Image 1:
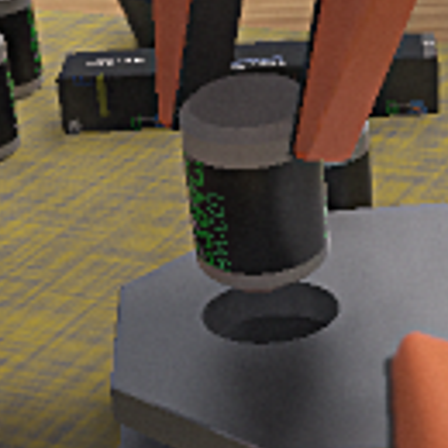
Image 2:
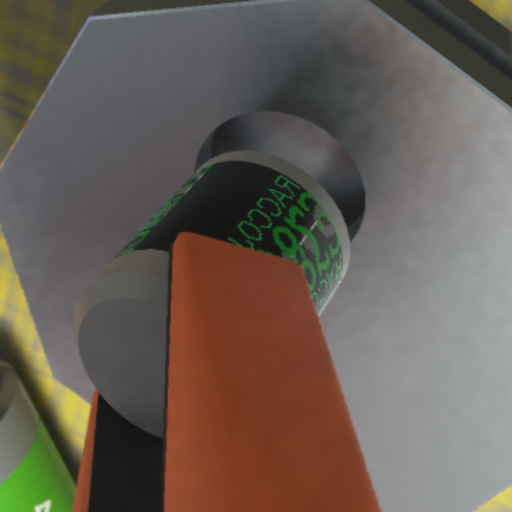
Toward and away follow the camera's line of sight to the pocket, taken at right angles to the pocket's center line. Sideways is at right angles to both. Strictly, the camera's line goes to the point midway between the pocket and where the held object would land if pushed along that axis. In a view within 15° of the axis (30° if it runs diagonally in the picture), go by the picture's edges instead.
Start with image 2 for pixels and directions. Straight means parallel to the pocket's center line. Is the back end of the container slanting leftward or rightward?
It slants leftward.
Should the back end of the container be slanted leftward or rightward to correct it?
It should be slanted rightward.
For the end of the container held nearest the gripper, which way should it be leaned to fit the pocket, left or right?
right
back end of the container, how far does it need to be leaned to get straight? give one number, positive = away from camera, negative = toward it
-4°
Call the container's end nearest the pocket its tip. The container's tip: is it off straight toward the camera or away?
Toward, by 4°.
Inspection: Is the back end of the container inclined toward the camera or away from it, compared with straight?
The back end is inclined 4° away from the camera.
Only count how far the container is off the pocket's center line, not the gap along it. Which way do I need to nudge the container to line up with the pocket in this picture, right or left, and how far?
Left, 1 mm
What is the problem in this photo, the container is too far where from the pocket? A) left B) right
B
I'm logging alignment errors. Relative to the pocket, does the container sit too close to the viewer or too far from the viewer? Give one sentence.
It sits too close to the viewer.
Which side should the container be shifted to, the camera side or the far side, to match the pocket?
The far side, 1 mm.
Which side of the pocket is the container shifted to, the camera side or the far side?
The camera side, 1 mm.
